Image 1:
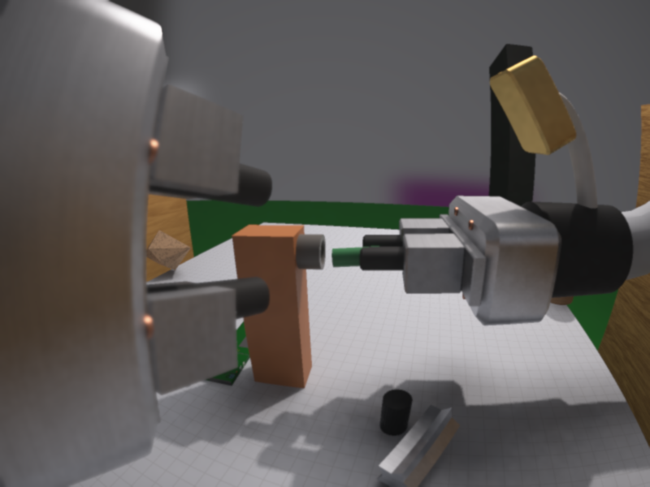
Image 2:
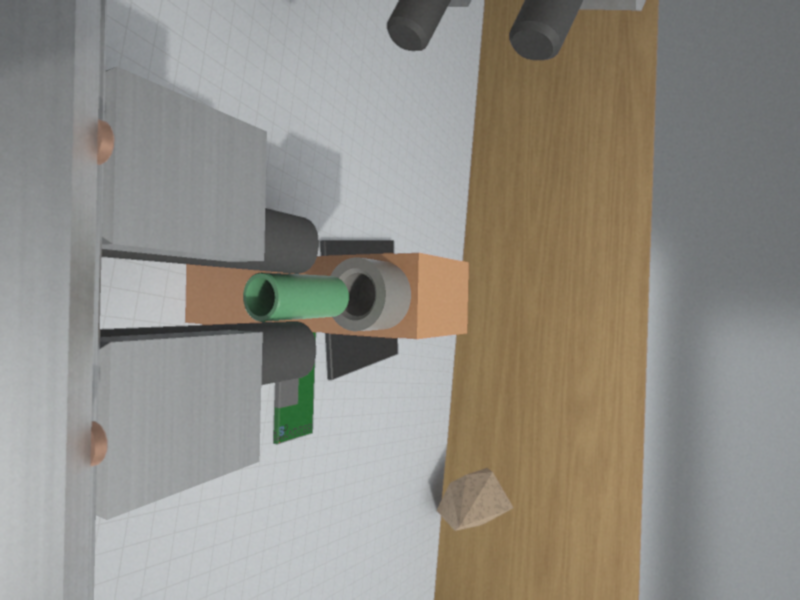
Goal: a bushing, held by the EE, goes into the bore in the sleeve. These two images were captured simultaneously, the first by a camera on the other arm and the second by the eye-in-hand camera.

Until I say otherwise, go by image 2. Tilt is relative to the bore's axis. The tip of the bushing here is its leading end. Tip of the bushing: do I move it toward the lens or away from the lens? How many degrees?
Toward the lens, 4.0°
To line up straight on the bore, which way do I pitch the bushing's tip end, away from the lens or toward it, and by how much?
Toward the lens, 4.0°
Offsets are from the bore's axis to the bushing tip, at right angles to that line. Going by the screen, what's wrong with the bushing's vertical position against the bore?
It's low
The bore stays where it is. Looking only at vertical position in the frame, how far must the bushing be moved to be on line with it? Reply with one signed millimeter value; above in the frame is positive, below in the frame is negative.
+1 mm
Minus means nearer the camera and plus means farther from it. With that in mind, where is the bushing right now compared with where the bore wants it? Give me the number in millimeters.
+4 mm
